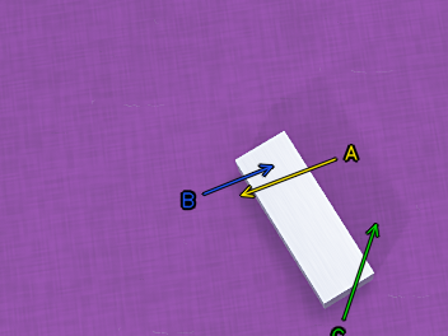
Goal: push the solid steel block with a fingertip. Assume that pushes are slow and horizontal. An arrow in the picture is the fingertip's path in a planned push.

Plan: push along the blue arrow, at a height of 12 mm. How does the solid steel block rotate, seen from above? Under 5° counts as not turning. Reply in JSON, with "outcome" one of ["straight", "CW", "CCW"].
{"outcome": "CW"}
